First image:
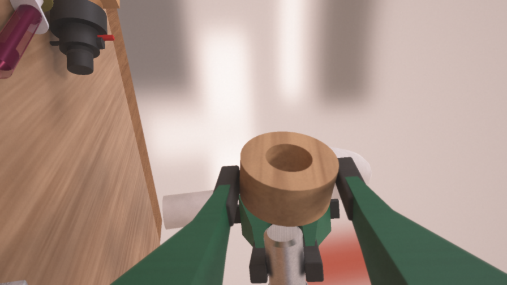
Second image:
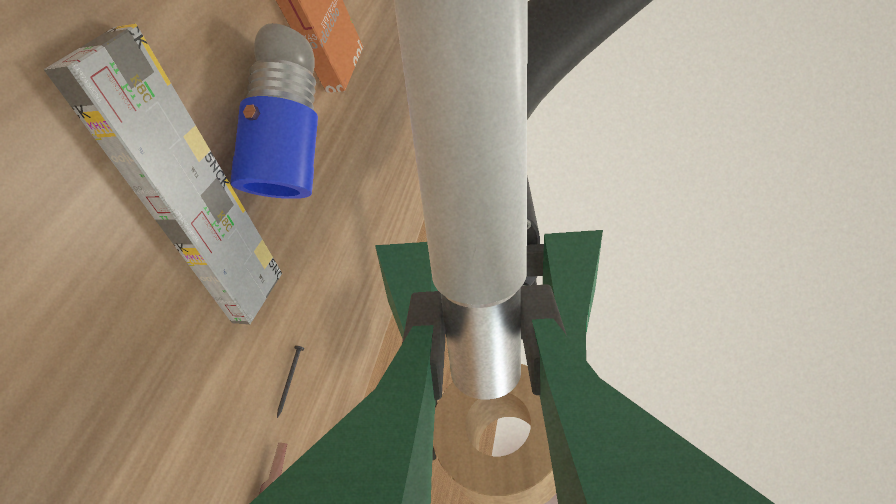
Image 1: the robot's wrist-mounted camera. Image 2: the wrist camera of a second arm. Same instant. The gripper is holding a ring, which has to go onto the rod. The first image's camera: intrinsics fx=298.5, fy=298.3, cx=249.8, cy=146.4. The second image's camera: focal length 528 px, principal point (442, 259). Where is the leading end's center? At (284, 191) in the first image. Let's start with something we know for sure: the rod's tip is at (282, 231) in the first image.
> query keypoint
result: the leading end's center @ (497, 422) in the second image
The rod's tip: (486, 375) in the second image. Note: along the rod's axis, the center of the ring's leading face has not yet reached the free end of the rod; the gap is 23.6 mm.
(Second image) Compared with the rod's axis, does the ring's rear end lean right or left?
right
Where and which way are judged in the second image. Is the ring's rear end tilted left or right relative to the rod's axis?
right
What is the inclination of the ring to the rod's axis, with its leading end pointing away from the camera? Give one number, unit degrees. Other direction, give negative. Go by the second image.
-13
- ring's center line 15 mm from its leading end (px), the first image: (287, 168)
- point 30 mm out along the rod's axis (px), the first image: (277, 180)
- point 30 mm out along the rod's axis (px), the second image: (490, 434)
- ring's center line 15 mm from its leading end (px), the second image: (505, 439)
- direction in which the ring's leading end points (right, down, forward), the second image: [-0.26, -0.61, -0.75]
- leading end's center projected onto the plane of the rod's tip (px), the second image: (495, 374)
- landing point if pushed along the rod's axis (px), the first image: (287, 231)
